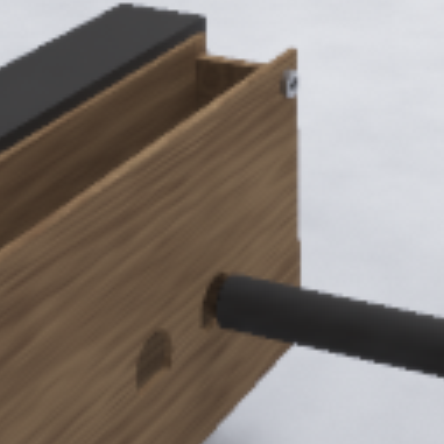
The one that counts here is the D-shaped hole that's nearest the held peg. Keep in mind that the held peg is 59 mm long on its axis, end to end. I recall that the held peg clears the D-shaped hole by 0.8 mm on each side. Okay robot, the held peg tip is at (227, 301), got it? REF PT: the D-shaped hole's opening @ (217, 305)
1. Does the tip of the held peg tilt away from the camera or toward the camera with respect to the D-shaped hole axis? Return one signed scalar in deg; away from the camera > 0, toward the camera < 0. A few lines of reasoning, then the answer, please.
Tip at (227, 301)
30 mm back along its center line: (372, 333)
If it were straight, that would be at (372, 333)
The difference has a component of 0.0 px toward the camera
At about 1.8 px/mm, that's 0.0 / 1.8 = 0.0 mm
Its back end leans asin(0.0 / 30) = 0° that way
Final answer: 0
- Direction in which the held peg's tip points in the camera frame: [-0.93, -0.18, 0.31]
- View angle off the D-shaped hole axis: 65°
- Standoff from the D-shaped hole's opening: 1.6 mm
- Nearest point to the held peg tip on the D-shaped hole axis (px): (224, 307)
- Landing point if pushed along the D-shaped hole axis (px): (220, 300)
